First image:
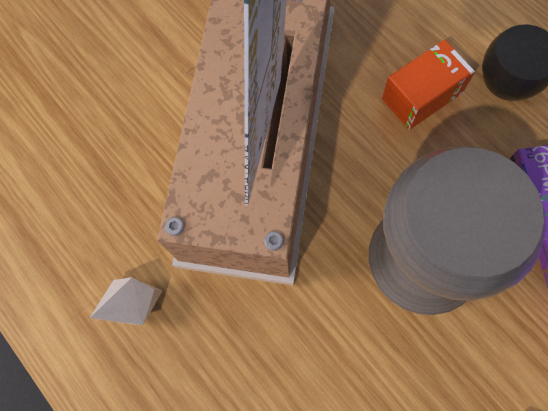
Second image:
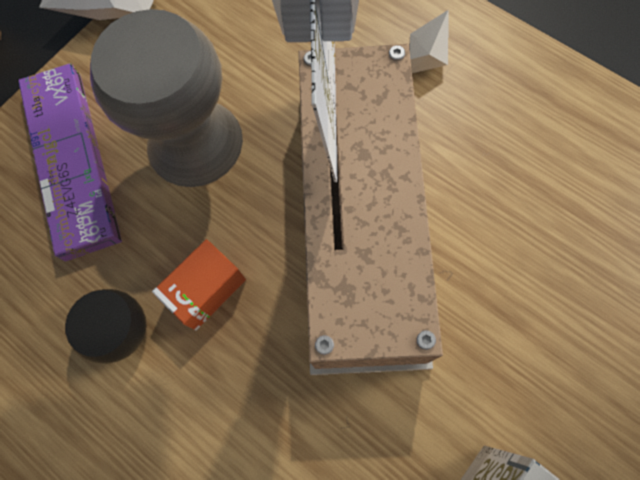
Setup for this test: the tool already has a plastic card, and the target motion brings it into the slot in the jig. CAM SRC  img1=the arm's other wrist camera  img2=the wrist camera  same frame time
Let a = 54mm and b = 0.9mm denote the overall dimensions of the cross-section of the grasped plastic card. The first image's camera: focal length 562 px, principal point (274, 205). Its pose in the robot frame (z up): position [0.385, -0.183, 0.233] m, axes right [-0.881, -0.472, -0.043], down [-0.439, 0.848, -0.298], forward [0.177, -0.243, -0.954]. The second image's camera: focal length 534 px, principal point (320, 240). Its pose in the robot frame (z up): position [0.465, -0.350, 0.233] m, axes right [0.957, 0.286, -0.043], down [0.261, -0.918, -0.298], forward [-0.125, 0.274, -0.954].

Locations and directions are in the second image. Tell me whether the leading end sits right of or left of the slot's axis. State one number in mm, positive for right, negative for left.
0.9
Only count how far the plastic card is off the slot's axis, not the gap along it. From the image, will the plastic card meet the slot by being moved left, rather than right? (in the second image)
Yes
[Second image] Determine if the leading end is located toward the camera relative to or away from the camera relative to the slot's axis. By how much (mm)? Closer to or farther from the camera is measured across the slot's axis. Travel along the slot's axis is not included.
Away, 22.7 mm
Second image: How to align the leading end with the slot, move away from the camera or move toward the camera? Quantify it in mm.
Toward, 22.7 mm
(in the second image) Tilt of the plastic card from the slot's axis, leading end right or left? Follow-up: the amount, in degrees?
Right, 3°
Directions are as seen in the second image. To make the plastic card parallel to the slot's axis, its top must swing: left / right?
Right
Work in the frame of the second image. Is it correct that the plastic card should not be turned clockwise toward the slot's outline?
Yes
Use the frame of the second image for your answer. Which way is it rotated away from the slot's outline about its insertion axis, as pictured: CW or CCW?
CW
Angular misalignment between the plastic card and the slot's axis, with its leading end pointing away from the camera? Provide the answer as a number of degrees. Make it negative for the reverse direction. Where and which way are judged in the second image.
12
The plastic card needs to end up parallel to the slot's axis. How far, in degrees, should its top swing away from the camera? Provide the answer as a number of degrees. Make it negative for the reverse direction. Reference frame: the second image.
12
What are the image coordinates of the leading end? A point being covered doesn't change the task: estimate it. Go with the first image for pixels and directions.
(263, 139)
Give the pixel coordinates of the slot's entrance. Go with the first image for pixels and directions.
(279, 98)
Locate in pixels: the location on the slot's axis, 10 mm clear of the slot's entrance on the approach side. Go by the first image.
(278, 85)
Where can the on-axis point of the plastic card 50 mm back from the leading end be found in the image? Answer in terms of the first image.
(268, 30)
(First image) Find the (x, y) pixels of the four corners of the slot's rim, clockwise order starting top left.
(286, 34), (294, 35), (271, 168), (262, 167)
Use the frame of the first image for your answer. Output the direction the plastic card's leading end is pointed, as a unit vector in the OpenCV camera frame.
[-0.04, 0.48, 0.87]
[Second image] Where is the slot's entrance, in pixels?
(334, 180)
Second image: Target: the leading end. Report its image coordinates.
(334, 111)
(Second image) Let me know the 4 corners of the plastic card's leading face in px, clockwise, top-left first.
(332, 46), (334, 46), (336, 178), (334, 178)
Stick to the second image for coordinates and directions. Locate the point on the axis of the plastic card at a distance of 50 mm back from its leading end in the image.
(324, 54)
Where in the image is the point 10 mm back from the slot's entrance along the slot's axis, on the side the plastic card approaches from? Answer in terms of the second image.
(334, 169)
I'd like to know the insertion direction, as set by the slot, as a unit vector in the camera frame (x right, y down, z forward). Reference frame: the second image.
[0.04, 0.30, 0.95]
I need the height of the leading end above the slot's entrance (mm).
12.4 mm
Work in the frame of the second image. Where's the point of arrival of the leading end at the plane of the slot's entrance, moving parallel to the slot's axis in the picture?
(335, 127)
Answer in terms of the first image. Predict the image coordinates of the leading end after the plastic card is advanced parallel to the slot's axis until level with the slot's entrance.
(265, 153)
